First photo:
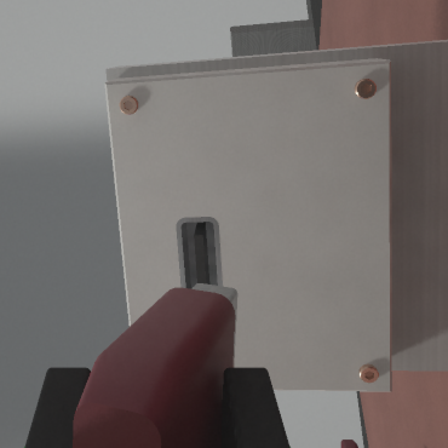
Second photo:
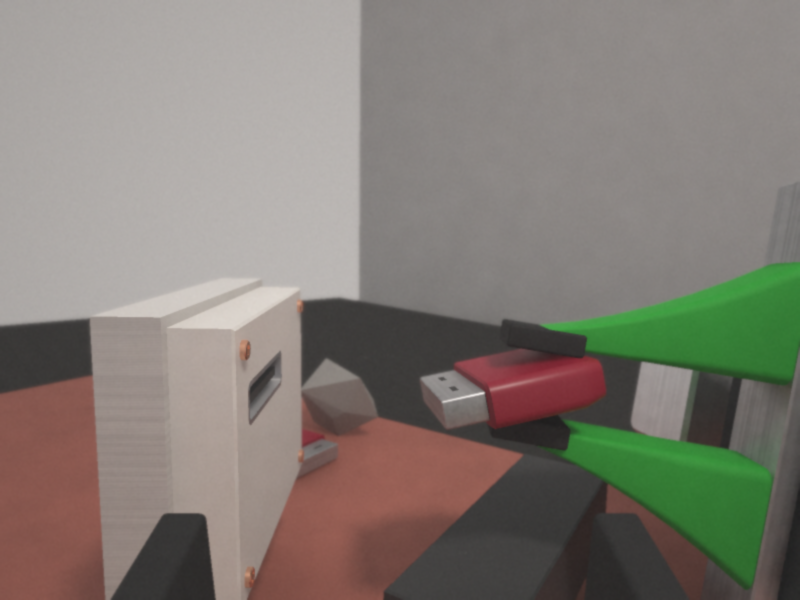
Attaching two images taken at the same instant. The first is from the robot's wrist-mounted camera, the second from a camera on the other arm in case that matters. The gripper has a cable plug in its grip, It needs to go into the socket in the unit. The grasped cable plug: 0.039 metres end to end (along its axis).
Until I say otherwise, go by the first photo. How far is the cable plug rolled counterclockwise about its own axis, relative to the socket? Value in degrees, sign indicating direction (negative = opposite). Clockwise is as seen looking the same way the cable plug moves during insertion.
-5
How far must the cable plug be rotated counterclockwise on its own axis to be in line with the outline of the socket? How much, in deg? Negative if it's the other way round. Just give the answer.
+5
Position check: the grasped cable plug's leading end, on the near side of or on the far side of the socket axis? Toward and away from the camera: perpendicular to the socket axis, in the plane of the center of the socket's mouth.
Near side
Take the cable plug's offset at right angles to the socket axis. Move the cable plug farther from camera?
Yes
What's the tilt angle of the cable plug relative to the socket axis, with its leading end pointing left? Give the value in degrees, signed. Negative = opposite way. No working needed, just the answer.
-12
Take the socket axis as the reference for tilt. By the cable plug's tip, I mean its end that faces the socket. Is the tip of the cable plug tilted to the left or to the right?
The tip is tilted to the right.
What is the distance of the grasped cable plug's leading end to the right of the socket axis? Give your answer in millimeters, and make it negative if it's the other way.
+4.2
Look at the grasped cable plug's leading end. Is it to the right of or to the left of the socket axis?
Right
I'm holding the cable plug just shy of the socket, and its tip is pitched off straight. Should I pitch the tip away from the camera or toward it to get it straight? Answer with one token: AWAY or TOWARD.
TOWARD
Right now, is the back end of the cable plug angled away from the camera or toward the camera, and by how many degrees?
Toward the camera, 6 degrees
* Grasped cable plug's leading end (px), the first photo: (211, 382)
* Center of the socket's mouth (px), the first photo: (201, 288)
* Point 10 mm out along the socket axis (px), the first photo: (198, 308)
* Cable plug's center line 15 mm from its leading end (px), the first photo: (185, 430)
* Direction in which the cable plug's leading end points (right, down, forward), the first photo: [0.34, -0.08, 0.94]
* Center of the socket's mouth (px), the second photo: (266, 383)
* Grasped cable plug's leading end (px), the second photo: (431, 401)
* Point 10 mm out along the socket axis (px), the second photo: (306, 384)
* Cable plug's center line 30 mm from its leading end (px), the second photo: (541, 376)
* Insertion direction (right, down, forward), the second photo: [-1.00, -0.01, -0.01]
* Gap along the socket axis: 41.8 mm
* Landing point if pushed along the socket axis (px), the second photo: (269, 399)
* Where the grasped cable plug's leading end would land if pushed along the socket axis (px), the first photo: (221, 277)
